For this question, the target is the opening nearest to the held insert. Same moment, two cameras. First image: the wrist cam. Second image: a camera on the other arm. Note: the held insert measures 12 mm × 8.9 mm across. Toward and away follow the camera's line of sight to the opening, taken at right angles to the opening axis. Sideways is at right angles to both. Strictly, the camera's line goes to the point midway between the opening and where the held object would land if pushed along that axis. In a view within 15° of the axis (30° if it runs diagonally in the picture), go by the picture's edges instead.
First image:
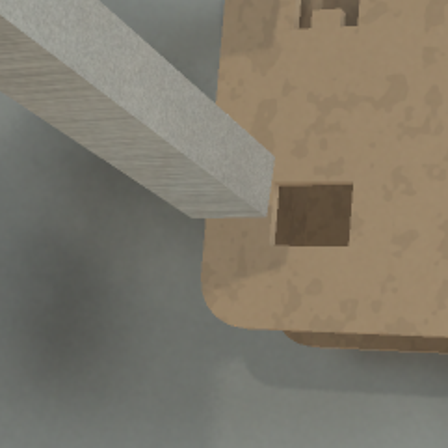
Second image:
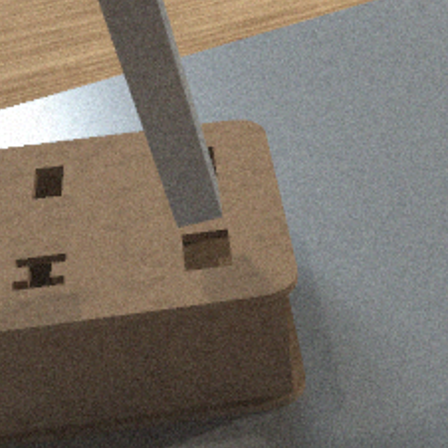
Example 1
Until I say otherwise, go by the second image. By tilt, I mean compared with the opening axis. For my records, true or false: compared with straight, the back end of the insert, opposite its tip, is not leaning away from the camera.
True

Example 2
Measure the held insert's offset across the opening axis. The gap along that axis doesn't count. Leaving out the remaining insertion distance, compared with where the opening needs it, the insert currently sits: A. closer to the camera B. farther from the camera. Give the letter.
A

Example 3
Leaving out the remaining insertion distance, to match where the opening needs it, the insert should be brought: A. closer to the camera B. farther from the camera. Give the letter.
B

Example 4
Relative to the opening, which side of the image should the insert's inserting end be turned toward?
Left

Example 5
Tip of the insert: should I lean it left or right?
Left.

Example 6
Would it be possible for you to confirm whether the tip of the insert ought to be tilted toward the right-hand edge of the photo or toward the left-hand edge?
It ought to be tilted toward the left-hand edge.
